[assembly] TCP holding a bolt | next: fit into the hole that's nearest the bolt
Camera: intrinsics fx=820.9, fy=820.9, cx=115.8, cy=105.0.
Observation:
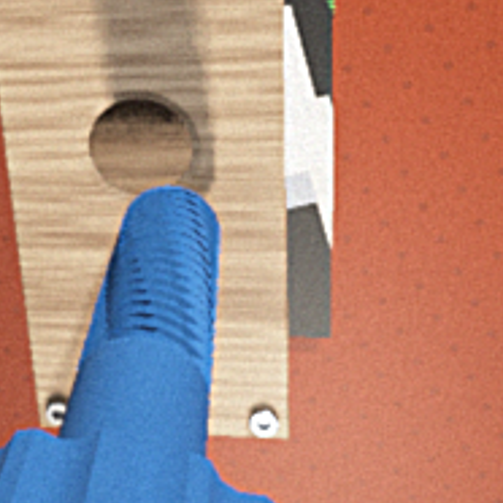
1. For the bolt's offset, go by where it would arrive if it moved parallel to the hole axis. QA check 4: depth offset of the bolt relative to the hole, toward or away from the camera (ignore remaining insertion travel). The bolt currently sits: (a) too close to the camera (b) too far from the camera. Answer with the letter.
b
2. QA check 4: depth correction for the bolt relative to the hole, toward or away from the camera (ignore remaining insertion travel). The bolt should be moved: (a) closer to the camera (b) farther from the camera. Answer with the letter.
a
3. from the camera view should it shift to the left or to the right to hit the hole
to the left
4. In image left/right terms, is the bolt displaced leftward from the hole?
No
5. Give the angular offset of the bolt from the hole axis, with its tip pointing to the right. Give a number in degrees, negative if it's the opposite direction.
-1
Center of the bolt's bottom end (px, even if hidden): (170, 228)
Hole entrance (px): (138, 149)
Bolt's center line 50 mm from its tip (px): (140, 397)
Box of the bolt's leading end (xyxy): [125, 187, 216, 268]
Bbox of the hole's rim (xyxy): [87, 99, 191, 196]
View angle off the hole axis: 23°
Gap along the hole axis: 9 mm
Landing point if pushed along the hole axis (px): (175, 208)
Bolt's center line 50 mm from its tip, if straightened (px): (135, 393)
